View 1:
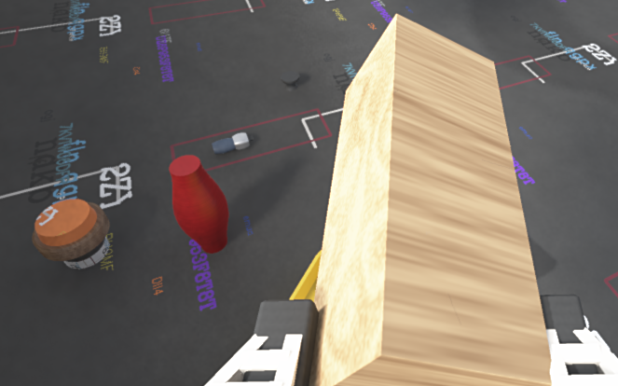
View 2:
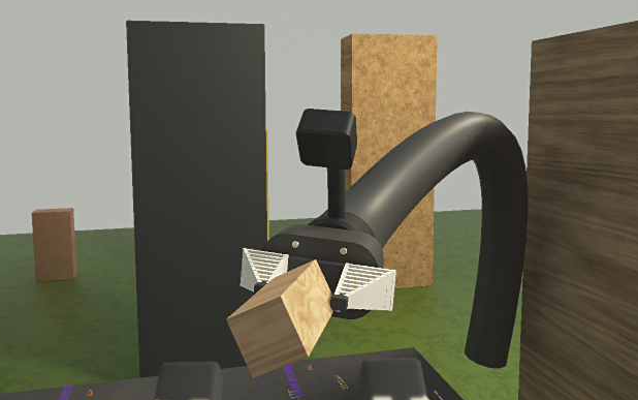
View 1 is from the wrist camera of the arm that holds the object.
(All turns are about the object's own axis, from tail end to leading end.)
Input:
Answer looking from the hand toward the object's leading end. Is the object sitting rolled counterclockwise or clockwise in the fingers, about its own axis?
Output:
clockwise
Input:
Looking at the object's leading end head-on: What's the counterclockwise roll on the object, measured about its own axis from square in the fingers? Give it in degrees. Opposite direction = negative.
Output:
31
